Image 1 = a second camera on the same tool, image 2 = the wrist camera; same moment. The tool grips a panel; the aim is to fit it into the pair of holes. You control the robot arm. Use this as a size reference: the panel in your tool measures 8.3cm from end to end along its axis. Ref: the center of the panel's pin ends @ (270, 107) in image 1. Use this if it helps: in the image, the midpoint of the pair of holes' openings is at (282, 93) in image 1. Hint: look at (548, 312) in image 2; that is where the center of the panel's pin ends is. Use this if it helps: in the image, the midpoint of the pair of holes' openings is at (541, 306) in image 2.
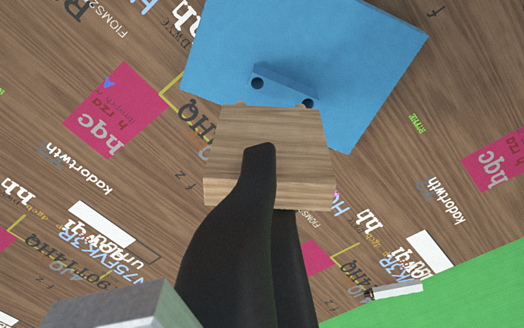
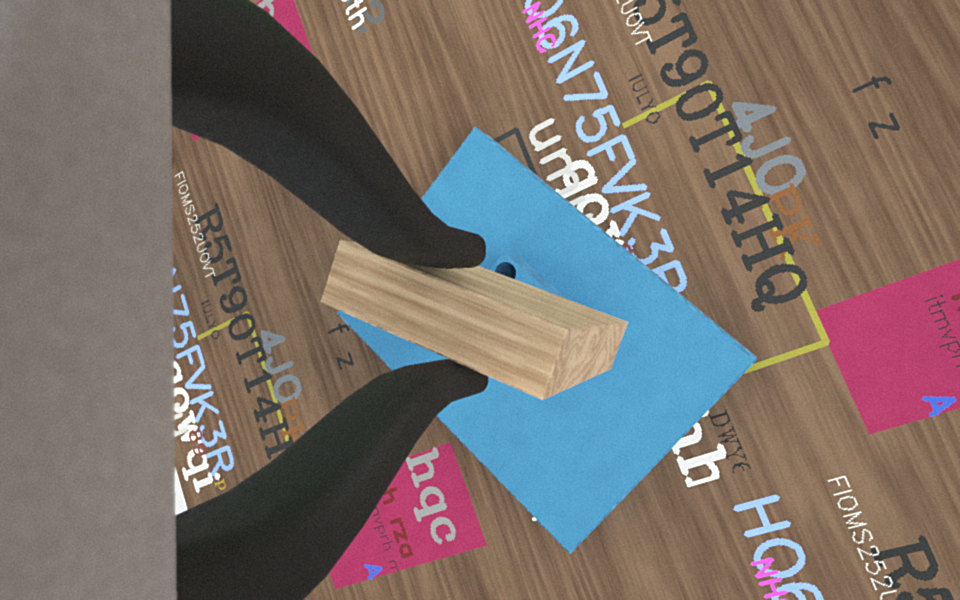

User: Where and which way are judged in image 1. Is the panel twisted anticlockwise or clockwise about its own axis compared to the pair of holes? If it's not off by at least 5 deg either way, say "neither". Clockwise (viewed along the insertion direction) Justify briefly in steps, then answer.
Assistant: Across its leading end, its midline runs from (235, 105) to (305, 108)
Matched to the pair of holes, that would run from (237, 93) to (302, 119)
So it's rolled about 21° anticlockwise
=> Anticlockwise
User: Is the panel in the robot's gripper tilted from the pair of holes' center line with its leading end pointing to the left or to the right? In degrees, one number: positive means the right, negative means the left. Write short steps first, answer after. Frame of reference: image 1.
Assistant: Leading end at (270, 107)
30 mm back along its center line: (269, 131)
If it were straight, that would be at (269, 131)
The difference has a component of 0.0 px to the right
At about 1.88 px/mm, that's 0.0 / 1.88 = 0.0 mm
Its rear end leans asin(0.0 / 30) = 0° that way
=> 0
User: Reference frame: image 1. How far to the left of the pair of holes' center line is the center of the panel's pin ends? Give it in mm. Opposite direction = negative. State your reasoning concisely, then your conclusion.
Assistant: Leading end at (270, 107), pair of holes at (282, 93)
Gap along the axis ≈ 18.6 mm
Pushed straight in, it lands at (270, 94)
Its miss has a component of 12.3 px to the left
Scale that way ≈ 1.56 px/mm
Offset = 12.3 / 1.56 = 7.9 mm
=> 7.9
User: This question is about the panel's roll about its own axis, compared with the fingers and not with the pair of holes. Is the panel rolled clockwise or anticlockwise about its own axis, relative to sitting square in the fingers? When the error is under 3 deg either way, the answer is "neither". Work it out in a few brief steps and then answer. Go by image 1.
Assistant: Across its leading end, its midline runs from (235, 105) to (305, 108)
Square in the fingers, that would run from (237, 117) to (304, 96)
So it's rolled about 22° clockwise
=> Clockwise
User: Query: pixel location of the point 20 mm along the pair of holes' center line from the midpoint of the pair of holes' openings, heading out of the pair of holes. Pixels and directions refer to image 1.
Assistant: (283, 107)
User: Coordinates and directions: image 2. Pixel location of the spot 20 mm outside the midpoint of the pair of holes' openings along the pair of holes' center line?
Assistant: (523, 305)
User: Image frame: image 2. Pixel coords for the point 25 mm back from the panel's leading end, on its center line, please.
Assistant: (523, 312)
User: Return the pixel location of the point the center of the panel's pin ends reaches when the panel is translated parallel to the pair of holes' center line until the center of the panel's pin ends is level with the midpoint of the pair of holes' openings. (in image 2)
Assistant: (562, 311)
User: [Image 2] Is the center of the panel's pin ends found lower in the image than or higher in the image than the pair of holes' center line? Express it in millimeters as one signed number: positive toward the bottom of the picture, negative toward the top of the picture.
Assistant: 2.1
